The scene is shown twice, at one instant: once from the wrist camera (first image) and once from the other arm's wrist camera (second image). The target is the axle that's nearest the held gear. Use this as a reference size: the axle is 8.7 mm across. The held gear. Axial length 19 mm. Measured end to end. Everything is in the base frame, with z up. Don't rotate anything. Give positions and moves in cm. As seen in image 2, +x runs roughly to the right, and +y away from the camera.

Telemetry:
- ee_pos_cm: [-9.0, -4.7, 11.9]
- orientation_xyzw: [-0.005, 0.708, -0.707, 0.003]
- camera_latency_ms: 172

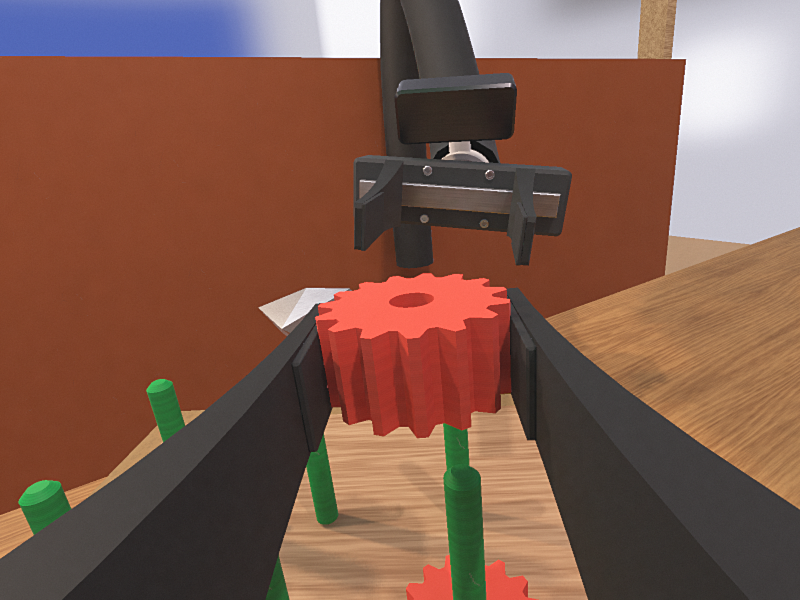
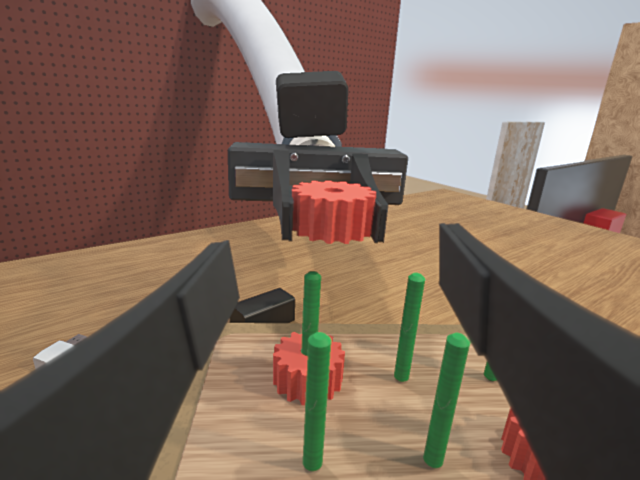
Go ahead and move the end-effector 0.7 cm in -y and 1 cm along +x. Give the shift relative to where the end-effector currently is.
[1.0, -0.7, 0.0]
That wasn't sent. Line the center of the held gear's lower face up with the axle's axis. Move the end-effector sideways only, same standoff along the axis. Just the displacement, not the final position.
[-0.8, 0.0, 0.0]
